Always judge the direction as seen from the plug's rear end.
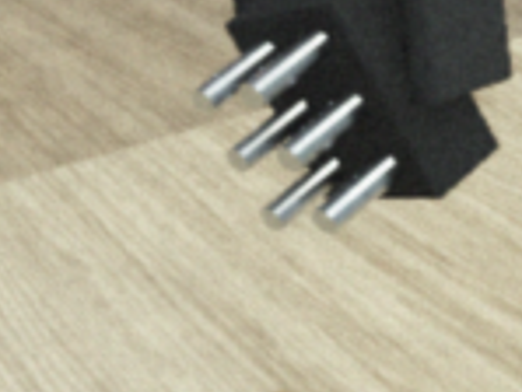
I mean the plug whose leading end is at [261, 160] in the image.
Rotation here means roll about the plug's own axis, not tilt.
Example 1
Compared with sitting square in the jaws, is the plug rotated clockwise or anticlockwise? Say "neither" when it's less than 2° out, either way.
Clockwise
